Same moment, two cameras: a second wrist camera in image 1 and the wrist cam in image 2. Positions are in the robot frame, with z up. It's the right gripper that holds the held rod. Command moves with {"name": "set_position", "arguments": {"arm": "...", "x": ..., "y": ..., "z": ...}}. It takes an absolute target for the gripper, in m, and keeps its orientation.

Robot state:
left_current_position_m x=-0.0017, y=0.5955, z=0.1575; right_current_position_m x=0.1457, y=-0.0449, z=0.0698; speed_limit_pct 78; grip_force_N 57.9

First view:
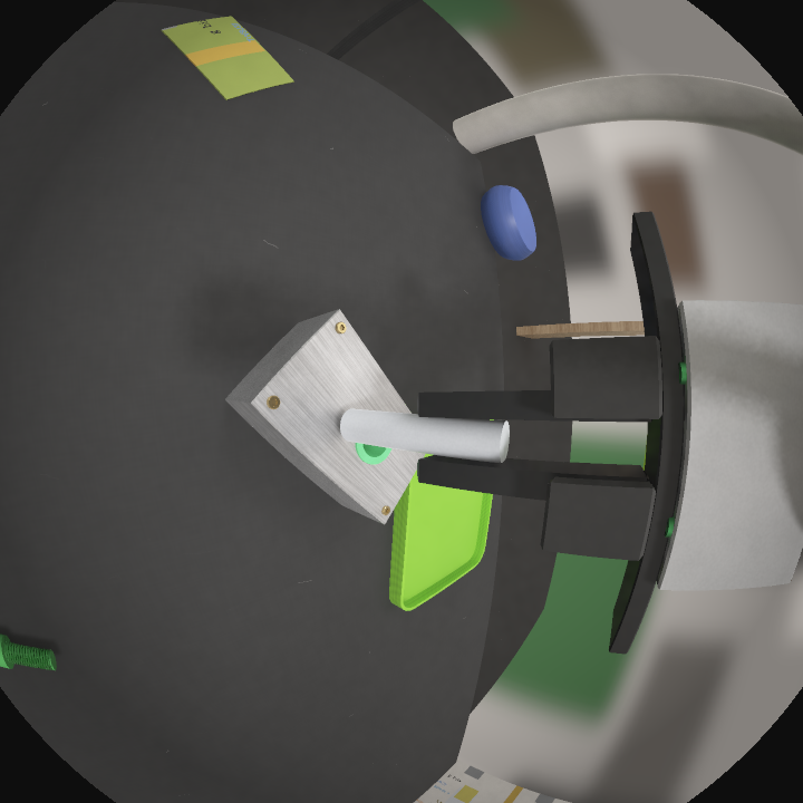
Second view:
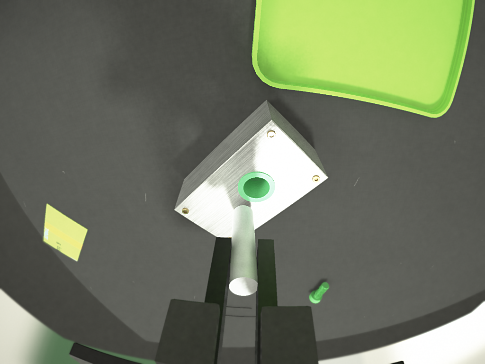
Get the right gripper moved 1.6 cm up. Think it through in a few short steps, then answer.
Now at x=0.1457, y=-0.0449, z=0.0698
Move by x=0.0000, y=0.0000, z=0.0160
x: 0.1457 + 0.0000 = 0.1457
y: -0.0449 + 0.0000 = -0.0449
z: 0.0698 + 0.0160 = 0.0858
Answer: {"name": "set_position", "arguments": {"arm": "right", "x": 0.1457, "y": -0.0449, "z": 0.0858}}
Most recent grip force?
57.9 N
